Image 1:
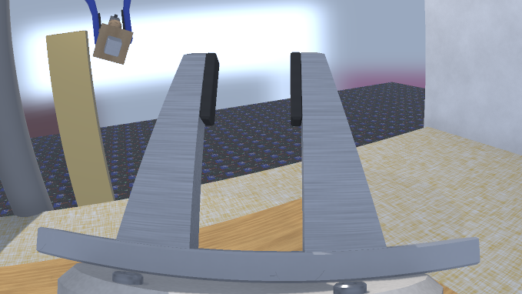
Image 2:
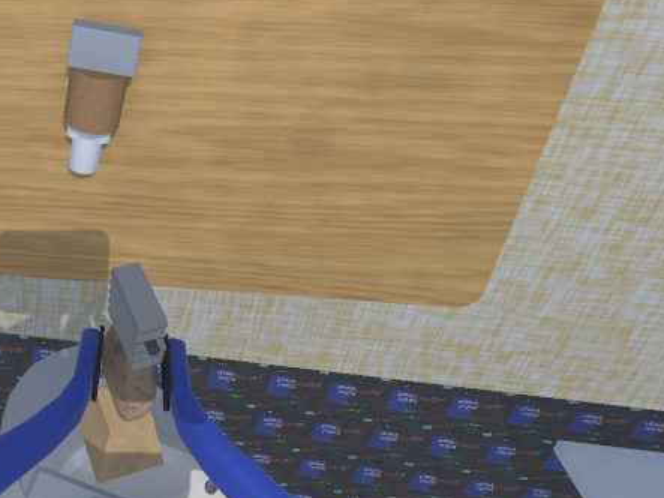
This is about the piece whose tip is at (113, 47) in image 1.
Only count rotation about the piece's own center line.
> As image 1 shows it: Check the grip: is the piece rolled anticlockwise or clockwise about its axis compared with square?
clockwise

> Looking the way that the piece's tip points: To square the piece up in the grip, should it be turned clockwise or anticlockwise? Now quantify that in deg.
clockwise, 24°
